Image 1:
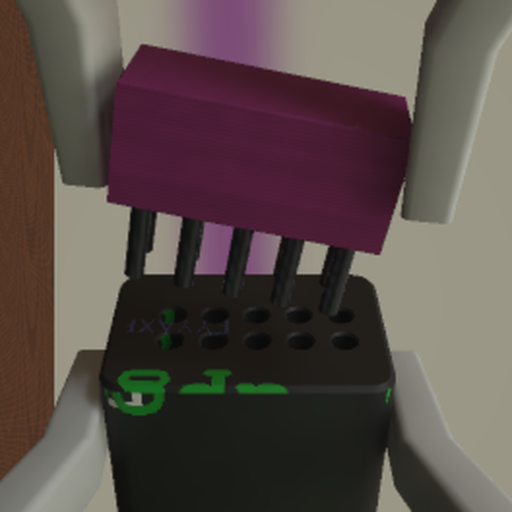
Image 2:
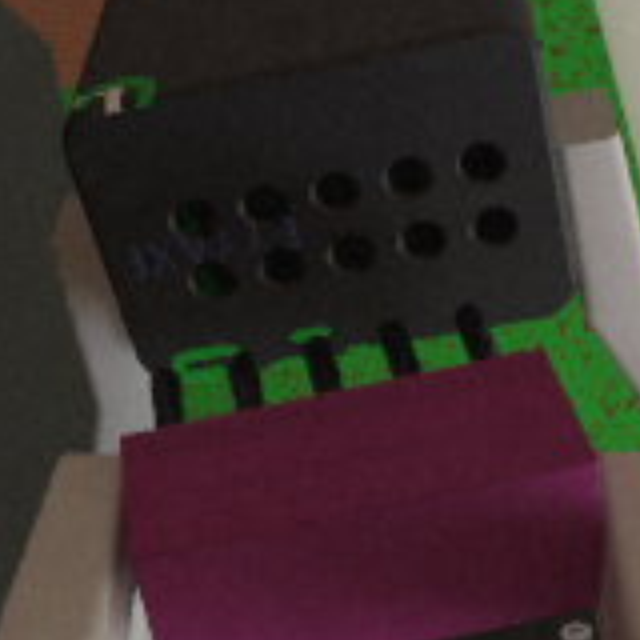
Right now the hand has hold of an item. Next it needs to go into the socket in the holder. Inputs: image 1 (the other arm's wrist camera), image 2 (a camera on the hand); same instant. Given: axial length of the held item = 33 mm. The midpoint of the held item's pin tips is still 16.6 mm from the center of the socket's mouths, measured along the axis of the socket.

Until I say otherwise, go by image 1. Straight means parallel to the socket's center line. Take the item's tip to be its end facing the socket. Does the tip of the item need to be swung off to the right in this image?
Yes.

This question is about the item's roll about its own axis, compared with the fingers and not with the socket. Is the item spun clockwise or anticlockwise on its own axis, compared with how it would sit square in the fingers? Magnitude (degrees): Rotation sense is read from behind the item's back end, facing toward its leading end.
8 degrees anticlockwise

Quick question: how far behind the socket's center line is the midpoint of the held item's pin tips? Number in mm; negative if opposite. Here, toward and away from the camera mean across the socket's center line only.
-9

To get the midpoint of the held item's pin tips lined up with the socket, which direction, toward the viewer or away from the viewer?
Away

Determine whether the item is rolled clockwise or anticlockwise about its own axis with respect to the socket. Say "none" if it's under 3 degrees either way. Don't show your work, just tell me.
Clockwise

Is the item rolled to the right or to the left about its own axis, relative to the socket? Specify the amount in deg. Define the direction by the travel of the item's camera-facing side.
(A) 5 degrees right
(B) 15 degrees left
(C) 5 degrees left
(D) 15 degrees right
C
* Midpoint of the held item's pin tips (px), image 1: [233, 278]
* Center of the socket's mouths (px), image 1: [256, 327]
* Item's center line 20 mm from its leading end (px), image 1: [255, 171]
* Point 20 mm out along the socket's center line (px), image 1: [257, 235]
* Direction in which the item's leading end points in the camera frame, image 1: [-0.17, 0.80, 0.57]
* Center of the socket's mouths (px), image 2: [343, 224]
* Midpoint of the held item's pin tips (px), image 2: [323, 380]
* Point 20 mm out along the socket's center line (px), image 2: [342, 323]
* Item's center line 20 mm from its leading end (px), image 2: [354, 494]
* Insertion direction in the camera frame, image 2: [0.00, -0.58, 0.82]
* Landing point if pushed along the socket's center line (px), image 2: [325, 295]
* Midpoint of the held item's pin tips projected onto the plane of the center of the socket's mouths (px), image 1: [234, 356]

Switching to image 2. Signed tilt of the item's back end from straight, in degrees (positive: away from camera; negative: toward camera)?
-2°

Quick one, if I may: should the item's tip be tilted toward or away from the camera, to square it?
Toward

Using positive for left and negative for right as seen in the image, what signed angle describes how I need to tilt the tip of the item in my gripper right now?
-10°

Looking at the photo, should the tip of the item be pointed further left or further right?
It should be pointed further right.
